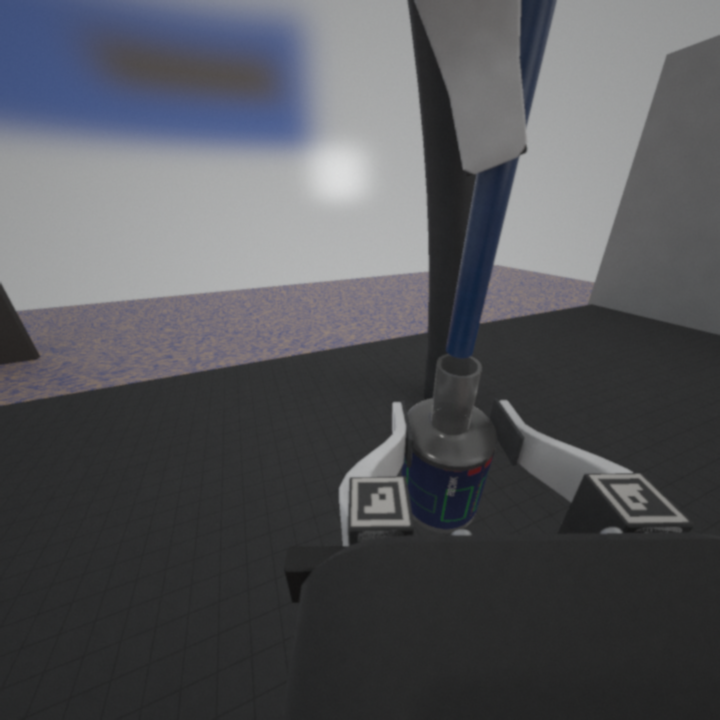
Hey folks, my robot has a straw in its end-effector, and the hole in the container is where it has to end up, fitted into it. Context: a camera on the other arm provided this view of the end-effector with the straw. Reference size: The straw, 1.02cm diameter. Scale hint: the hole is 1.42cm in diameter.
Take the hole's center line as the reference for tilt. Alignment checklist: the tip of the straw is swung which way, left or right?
left
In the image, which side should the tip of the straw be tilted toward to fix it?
Right
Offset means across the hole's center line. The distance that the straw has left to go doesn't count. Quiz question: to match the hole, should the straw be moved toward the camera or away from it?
Toward it
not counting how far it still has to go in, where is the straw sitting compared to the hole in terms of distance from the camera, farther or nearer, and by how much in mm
farther, 5 mm
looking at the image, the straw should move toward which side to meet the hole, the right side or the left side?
the right side
